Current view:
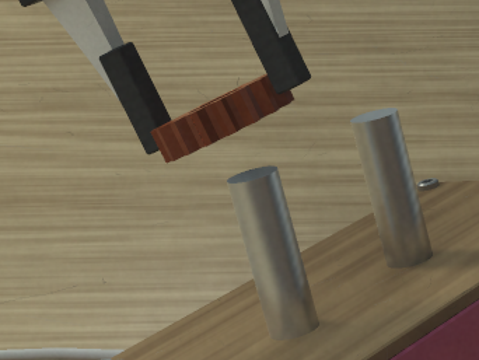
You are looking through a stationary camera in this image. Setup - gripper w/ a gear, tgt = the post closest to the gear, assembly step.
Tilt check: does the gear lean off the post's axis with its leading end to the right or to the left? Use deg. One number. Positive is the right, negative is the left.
11
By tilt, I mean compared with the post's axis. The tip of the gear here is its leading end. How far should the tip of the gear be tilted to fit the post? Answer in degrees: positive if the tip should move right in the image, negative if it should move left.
-11°
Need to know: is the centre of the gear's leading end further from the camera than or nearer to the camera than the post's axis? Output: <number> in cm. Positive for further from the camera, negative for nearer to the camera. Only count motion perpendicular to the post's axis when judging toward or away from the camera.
0.8
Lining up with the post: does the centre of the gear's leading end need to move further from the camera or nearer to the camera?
Nearer
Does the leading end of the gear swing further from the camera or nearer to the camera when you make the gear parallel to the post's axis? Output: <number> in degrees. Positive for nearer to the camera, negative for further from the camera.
-7
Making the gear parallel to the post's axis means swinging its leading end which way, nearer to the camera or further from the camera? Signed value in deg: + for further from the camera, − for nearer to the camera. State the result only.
7
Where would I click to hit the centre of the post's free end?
(252, 174)
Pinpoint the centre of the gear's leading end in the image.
(230, 131)
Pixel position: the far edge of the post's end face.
(250, 169)
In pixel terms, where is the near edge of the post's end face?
(253, 179)
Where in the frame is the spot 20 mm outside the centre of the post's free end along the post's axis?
(229, 91)
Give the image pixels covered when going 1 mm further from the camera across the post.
0.9
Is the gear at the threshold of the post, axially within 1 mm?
No
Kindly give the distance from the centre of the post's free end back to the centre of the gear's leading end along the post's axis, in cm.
1.0 cm
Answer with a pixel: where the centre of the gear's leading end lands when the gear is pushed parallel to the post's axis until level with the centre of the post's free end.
(241, 170)
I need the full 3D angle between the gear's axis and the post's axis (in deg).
13 degrees
